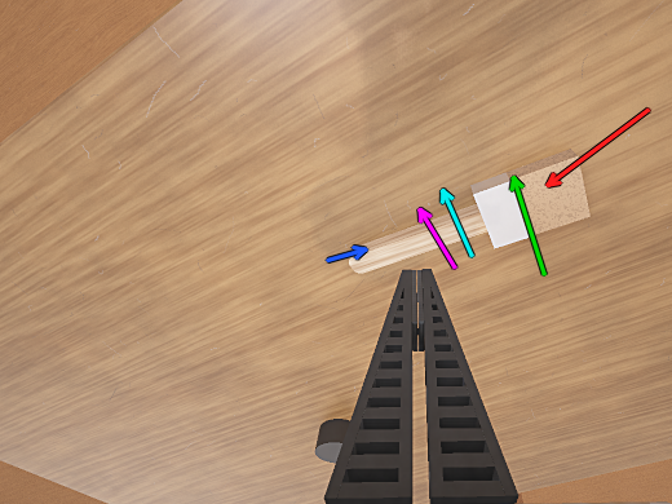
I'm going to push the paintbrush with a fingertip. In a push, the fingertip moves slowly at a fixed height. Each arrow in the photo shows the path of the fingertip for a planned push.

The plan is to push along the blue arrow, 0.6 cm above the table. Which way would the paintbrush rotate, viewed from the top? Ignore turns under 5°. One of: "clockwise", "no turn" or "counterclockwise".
no turn
